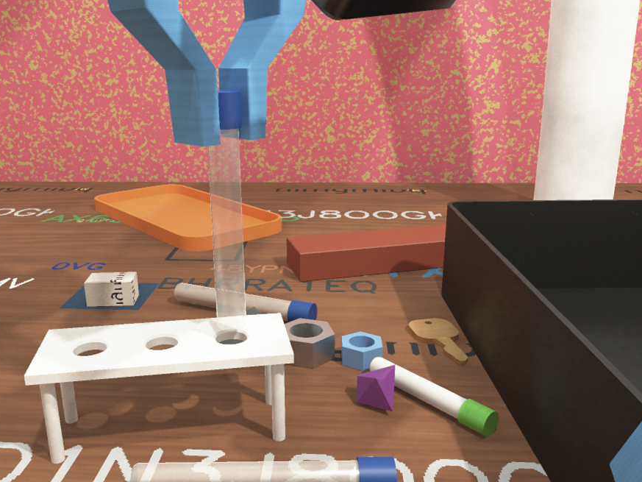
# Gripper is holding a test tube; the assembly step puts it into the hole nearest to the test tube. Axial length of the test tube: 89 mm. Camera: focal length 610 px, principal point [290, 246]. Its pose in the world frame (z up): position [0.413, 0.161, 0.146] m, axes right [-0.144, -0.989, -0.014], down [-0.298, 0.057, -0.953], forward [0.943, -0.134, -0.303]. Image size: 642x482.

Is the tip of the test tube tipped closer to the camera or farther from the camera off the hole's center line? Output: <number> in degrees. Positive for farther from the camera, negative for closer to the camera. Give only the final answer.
0
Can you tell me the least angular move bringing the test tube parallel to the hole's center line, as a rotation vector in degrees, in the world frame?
[0, 0, 0]
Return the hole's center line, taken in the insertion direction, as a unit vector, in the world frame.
[0.00, 0.00, -1.00]
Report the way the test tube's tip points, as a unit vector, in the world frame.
[-0.01, 0.00, -1.00]
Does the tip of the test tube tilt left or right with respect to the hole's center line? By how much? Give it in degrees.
0 deg
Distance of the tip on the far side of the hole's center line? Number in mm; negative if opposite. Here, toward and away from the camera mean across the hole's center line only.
+1.0
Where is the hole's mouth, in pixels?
[231, 336]
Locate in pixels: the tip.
[231, 325]
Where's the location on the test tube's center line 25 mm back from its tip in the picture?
[229, 265]
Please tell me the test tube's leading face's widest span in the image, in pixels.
26
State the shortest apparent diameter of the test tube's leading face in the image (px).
11
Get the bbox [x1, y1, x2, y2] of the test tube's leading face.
[218, 320, 244, 331]
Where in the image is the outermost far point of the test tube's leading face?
[231, 320]
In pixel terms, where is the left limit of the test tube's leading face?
[218, 326]
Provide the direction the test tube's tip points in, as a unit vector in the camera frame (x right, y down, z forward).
[0.01, 0.95, 0.30]
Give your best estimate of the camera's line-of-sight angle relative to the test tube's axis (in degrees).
66
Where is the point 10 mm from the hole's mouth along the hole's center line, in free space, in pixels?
[230, 313]
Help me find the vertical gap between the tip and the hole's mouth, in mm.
4.3
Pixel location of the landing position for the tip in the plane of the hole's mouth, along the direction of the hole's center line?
[232, 335]
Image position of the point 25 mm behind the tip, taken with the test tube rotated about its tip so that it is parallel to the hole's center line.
[229, 265]
